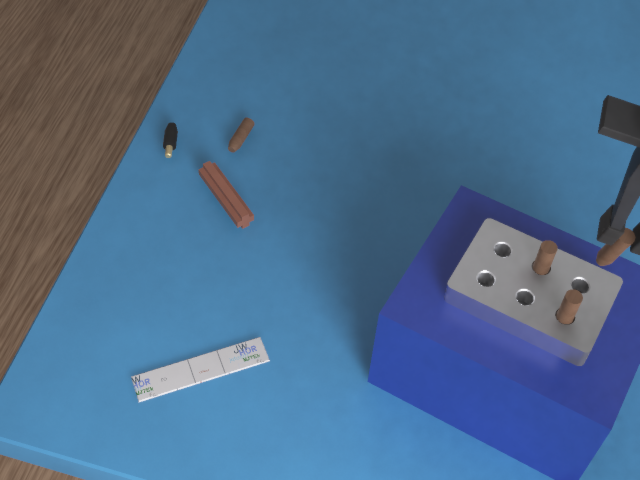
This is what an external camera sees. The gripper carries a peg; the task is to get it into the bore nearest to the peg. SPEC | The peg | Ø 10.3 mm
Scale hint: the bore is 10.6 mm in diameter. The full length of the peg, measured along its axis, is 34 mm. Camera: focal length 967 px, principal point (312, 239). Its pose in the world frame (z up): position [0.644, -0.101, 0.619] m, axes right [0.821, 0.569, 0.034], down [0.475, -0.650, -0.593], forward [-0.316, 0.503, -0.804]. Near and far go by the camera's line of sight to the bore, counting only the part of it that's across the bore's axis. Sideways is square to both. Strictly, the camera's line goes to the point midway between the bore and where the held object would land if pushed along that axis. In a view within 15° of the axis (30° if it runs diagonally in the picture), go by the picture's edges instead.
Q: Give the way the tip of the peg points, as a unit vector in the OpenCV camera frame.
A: [-0.16, 0.45, 0.88]

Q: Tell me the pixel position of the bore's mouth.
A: (580, 285)

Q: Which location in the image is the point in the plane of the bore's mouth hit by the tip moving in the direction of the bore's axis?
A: (588, 288)

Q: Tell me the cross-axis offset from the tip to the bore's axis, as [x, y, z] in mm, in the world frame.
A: [-4.9, -0.4, 0.0]

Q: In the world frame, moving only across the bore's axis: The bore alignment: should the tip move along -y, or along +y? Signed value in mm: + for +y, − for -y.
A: -0.4

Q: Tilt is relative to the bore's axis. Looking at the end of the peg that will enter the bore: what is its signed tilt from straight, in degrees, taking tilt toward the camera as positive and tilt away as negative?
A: -5°

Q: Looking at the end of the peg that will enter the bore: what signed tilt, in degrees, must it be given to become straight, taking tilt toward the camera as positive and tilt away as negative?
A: 5°

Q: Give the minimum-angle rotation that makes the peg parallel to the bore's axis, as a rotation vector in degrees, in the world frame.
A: [-4, -12, 0]

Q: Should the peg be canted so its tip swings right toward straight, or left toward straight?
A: Right

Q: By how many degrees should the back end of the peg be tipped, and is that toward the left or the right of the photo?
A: 11°, toward the left.

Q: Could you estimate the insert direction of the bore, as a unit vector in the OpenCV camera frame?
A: [-0.03, 0.59, 0.80]

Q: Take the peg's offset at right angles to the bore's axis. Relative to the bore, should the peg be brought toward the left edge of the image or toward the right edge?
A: It should be brought toward the left edge.

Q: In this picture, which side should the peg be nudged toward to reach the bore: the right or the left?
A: It should be nudged toward the left.

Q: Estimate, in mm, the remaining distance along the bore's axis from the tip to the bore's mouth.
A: 29.3 mm

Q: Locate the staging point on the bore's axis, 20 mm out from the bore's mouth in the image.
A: (589, 266)

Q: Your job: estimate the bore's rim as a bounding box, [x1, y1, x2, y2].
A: [571, 278, 589, 292]

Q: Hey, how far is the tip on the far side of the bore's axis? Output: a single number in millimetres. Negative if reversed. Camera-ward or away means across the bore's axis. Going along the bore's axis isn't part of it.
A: 0.0

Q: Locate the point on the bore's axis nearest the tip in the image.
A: (593, 257)

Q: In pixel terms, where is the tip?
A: (601, 261)
